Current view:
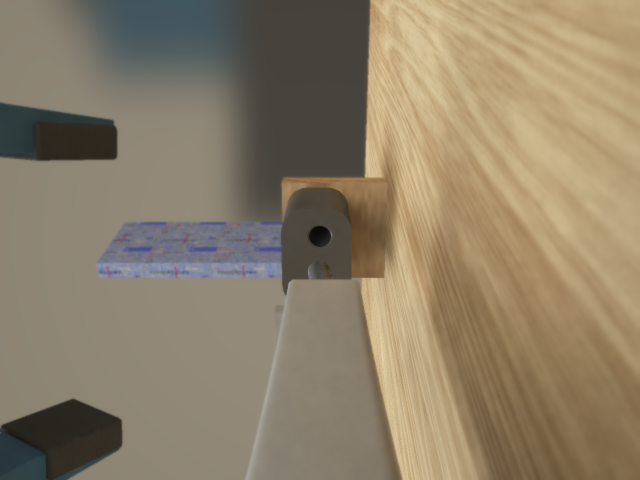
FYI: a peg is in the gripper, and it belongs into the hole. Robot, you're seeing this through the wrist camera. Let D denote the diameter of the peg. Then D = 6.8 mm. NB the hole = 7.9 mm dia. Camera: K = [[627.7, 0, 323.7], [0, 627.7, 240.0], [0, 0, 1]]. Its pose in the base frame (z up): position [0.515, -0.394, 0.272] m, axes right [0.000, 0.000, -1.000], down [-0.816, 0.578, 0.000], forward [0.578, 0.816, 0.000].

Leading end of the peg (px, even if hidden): (318, 270)
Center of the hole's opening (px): (320, 236)
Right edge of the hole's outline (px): (331, 237)
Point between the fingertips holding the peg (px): (324, 312)
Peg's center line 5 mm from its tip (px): (319, 275)
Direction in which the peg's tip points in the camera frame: [-0.08, -0.22, 0.97]
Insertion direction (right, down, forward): [0.00, -0.30, 0.95]
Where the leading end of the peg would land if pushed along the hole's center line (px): (319, 236)
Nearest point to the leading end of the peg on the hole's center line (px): (319, 270)

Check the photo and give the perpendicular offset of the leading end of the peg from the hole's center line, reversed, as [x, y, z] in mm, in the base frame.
[0.0, 0.0, -0.2]

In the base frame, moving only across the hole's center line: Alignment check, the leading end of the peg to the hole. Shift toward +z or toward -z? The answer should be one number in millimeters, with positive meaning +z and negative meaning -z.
0

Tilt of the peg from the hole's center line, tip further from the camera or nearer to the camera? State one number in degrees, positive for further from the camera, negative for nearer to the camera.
4.5

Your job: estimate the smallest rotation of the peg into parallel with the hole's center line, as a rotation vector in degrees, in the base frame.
[-3, 3, -4]

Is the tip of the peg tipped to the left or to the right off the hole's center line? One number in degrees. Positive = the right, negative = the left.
-4.3

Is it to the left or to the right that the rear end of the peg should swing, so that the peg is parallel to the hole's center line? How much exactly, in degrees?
Left, 4.3°

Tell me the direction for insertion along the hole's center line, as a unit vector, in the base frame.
[0.80, 0.61, 0.00]
